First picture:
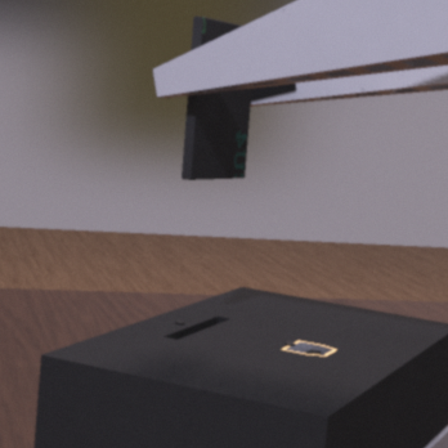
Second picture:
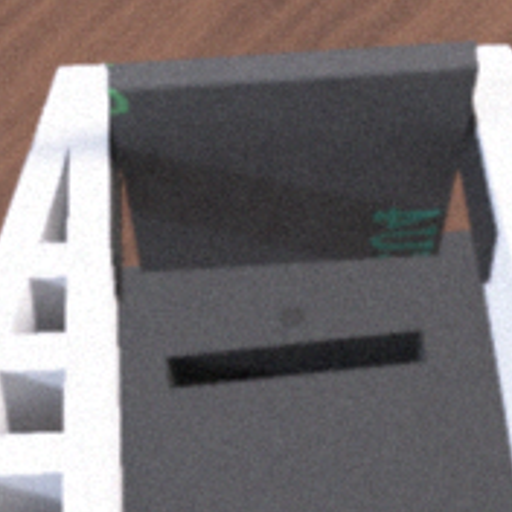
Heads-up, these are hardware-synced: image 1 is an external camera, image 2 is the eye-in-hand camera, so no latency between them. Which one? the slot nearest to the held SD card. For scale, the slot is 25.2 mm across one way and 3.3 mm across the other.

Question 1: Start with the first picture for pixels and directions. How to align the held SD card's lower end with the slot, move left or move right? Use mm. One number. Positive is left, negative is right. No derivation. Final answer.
0.4
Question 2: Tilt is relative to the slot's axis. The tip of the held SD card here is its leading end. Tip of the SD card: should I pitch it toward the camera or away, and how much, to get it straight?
Away, 3°
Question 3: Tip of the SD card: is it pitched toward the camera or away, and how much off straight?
Toward, 3°
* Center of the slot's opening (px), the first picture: [198, 327]
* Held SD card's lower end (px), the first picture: [214, 178]
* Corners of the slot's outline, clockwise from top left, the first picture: [163, 336], [217, 316], [231, 318], [177, 339]
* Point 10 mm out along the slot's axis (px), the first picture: [203, 280]
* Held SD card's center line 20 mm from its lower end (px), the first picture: [221, 81]
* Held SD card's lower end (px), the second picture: [288, 253]
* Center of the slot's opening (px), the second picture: [295, 359]
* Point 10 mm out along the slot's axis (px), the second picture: [292, 328]
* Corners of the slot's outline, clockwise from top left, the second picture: [166, 357], [422, 329], [427, 361], [168, 389]
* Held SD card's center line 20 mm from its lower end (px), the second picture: [290, 145]
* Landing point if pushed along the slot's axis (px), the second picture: [297, 363]
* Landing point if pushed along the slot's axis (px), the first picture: [200, 327]
